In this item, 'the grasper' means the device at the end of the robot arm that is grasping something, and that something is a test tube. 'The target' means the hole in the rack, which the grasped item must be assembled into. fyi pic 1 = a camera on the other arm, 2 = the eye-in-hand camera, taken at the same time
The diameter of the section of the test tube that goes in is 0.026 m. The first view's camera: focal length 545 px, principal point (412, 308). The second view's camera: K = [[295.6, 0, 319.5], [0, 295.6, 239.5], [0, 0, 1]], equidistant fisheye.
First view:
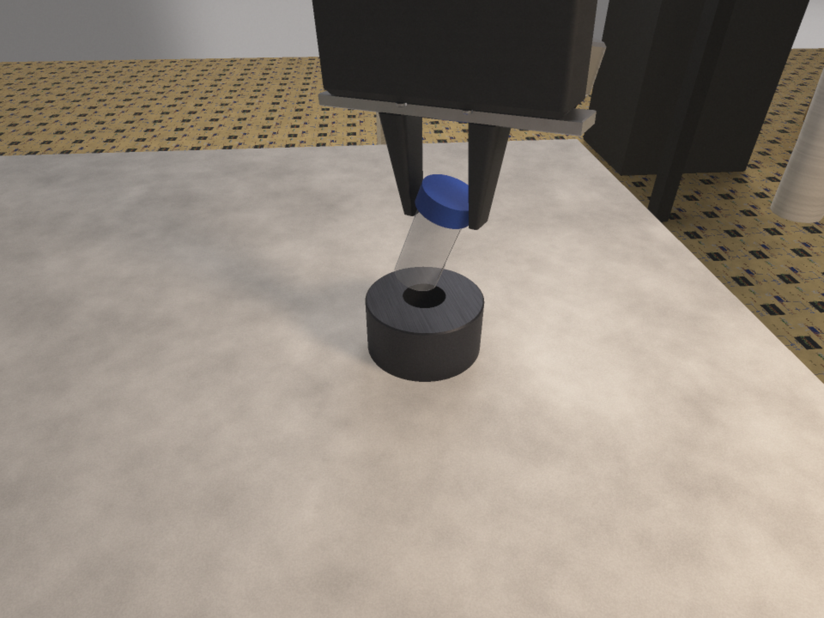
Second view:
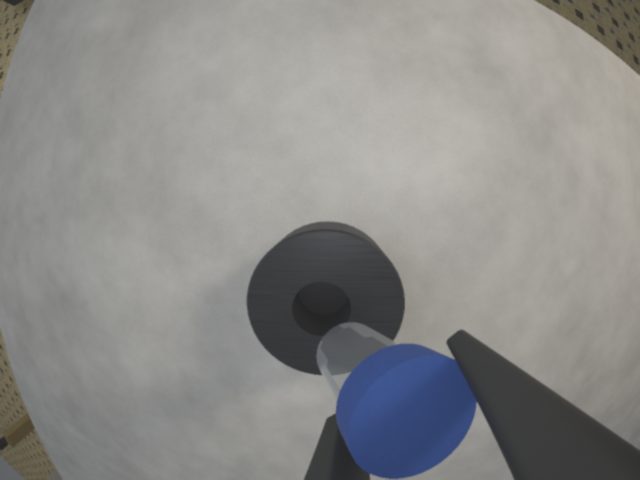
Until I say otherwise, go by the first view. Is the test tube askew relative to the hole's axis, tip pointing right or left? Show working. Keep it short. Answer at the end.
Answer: Tip at (415, 276)
50 mm back along its center line: (445, 206)
If it were straight, that would be at (416, 195)
The difference has a component of 29.2 px right
At about 1.92 px/mm, that's 29.2 / 1.92 = 15.2 mm
Its rear end leans asin(15.2 / 50) = 18° that way, so its tip points left
Final answer: Left

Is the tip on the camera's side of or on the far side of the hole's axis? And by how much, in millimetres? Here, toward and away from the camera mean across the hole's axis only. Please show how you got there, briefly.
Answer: The first view: tip at (415, 276), hole at (424, 295)
The second view: tip at (349, 353), hole at (321, 309)
Let g be the gap along the axis, d the offset away from the first view's camera, and s the offset to the right in the first view
s ≈ -5.4 mm
In the first view it looks 10.9 mm out along the axis: 0.82 g + 0.57 d + 0.01 s = 10.9
In the second view it looks 12.8 mm across the axis (right is positive): -0.98 d + 0.19 s = 12.8
Solving: g = 23.2 mm, d = -14.1 mm
Final answer: 14.1 mm to the camera's side

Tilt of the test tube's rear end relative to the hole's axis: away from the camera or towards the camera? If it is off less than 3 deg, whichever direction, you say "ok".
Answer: Towards
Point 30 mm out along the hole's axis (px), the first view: (425, 253)
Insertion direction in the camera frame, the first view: [0.00, 0.81, 0.59]
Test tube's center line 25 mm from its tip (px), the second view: (369, 374)
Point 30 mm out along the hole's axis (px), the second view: (317, 341)
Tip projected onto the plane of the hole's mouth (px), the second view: (347, 328)
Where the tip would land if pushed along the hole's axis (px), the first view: (415, 308)

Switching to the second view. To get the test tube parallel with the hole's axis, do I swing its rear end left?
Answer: Yes

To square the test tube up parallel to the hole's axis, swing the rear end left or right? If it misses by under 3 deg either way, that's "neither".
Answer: Left

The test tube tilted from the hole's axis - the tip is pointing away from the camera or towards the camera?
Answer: Away

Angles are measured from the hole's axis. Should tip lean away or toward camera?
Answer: toward
